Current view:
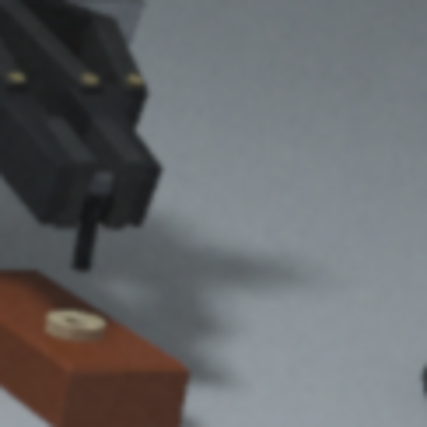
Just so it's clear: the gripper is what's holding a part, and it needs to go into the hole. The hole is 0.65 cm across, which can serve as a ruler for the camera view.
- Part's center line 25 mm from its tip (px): (95, 183)
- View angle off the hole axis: 74°
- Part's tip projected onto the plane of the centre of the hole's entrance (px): (74, 307)
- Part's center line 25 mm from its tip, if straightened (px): (94, 184)
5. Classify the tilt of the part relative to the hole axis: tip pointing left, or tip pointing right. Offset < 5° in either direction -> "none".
none
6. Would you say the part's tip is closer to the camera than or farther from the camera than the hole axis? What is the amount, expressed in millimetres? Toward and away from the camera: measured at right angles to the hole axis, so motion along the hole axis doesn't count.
Unclear from this view: somewhere between 8.0 mm farther and 23.0 mm farther. A closer look or another angle would help.
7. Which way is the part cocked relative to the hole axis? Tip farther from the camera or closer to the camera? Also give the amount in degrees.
Can't tell exactly from this view: probably between 21° closer and 9° farther. A closer look or another angle would help.
